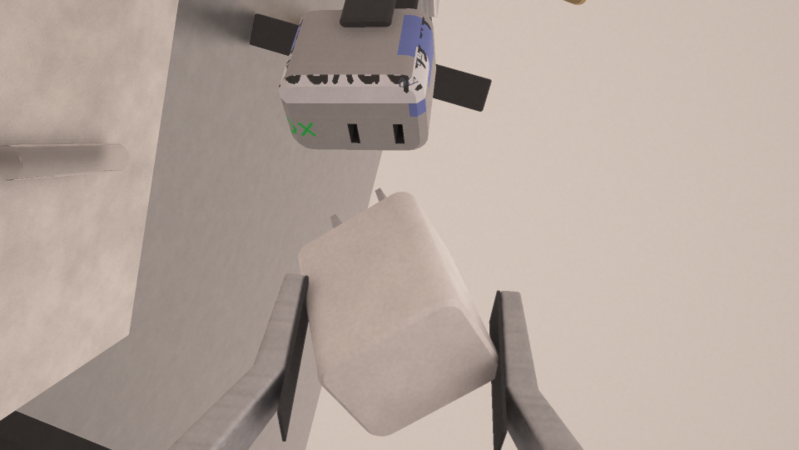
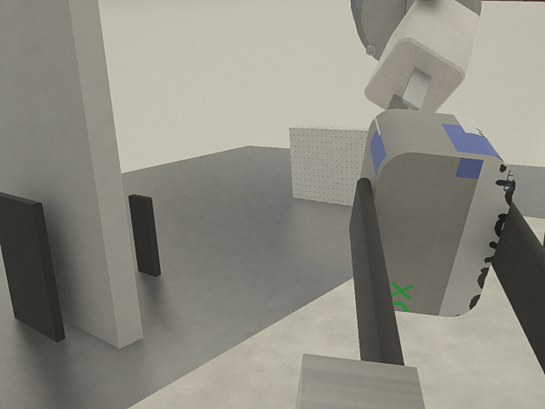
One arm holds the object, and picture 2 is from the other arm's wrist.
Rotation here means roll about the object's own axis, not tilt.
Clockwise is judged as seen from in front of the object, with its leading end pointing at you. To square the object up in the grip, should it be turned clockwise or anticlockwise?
anticlockwise
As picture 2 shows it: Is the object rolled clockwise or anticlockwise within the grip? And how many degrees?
31° clockwise
